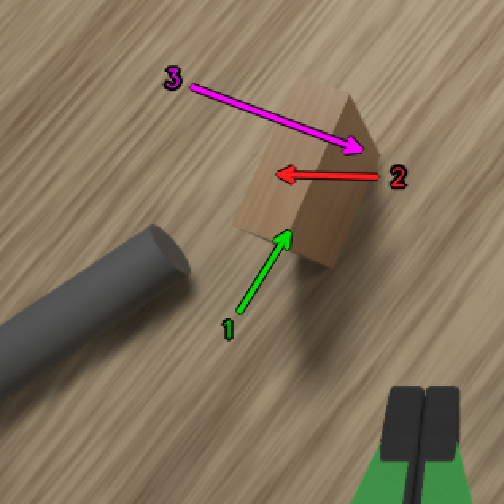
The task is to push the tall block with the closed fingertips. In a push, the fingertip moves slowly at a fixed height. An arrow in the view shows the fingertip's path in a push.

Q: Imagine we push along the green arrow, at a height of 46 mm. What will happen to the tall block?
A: It slides along with almost no turn.
